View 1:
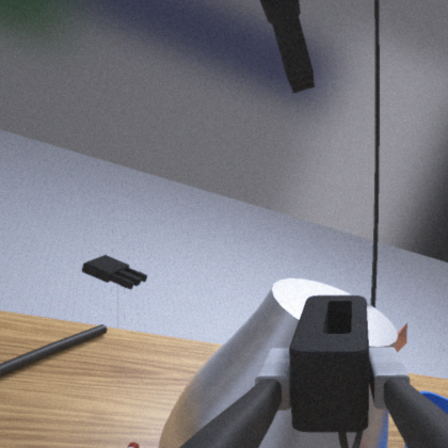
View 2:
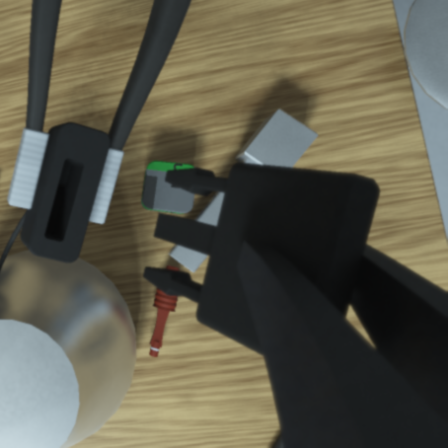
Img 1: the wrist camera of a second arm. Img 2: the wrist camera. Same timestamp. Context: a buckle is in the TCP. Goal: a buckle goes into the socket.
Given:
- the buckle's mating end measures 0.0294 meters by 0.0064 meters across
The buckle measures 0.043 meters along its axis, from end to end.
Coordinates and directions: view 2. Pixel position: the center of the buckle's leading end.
(164, 225)
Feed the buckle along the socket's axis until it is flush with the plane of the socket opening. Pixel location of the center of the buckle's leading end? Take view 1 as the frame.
(308, 317)
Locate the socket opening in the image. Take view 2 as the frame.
(64, 200)
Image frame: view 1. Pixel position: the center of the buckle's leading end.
(302, 83)
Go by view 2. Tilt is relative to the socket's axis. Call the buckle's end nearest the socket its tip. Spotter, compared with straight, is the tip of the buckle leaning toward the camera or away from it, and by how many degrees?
Toward the camera, 15°
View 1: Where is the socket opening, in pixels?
(338, 315)
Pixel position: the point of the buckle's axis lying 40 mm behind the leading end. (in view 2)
(325, 274)
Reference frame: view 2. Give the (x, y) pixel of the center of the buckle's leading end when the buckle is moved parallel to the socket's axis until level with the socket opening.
(88, 200)
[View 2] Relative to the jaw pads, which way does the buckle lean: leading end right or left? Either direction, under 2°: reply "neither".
left
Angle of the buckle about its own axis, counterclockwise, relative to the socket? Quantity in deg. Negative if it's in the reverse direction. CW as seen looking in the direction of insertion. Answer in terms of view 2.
4
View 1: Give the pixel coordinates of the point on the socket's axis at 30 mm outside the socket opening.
(337, 214)
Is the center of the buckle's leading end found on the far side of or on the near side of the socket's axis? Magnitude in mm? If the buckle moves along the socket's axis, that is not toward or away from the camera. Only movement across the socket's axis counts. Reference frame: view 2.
far side, 8.7 mm
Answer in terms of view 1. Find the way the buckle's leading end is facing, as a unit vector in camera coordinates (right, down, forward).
[0.26, 0.93, 0.25]
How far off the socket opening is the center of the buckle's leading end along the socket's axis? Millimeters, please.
64.1 mm
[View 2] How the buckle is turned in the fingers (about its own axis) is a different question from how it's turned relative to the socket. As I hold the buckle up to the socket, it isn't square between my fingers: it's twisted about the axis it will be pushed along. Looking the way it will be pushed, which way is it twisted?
Clockwise
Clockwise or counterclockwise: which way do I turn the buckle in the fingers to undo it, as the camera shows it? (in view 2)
counterclockwise
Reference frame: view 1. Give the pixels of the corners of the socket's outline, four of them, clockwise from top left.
(328, 300), (352, 300), (351, 333), (322, 333)
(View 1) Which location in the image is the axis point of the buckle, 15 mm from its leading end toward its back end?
(285, 22)
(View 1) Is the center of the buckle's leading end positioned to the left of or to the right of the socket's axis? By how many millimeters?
left, 9.0 mm
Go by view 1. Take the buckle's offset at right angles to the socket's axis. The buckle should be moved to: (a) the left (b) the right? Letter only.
b
